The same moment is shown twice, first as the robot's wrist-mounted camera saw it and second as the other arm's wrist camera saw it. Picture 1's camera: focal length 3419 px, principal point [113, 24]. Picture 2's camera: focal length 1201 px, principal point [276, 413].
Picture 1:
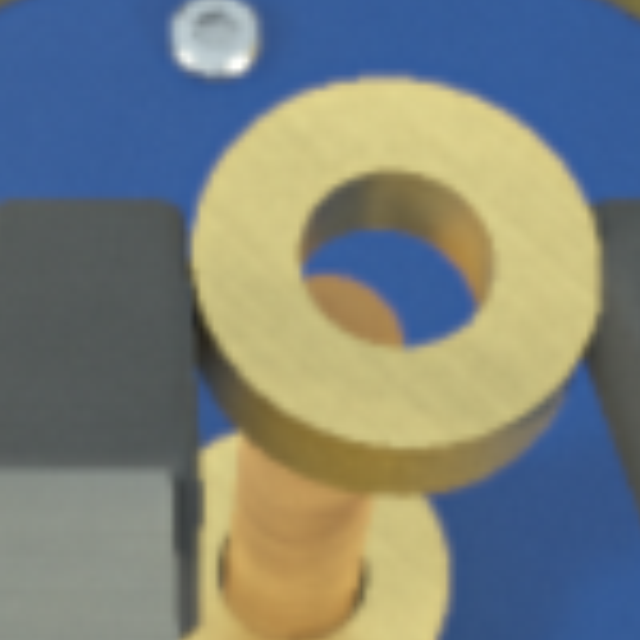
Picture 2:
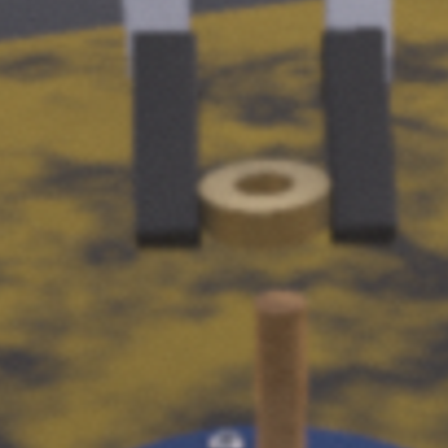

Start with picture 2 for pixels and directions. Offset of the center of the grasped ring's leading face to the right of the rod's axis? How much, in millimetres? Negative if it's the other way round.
-1.9
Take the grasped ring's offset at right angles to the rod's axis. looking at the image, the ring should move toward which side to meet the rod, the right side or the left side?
the right side
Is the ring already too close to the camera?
No
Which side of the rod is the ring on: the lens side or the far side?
the far side
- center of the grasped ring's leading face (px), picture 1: [382, 315]
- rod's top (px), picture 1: [326, 347]
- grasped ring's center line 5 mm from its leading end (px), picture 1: [395, 265]
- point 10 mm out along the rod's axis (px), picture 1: [338, 264]
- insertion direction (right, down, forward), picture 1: [0.00, 0.45, 0.89]
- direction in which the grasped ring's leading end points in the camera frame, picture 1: [-0.04, 0.50, 0.86]
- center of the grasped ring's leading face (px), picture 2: [266, 223]
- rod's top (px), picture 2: [280, 302]
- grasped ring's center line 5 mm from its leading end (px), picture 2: [264, 189]
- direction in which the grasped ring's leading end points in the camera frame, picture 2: [0.04, 0.84, 0.55]
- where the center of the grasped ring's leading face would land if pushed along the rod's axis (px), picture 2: [267, 294]
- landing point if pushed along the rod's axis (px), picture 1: [366, 402]
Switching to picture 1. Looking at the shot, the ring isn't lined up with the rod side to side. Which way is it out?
Right
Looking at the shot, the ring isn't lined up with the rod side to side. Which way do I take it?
Left
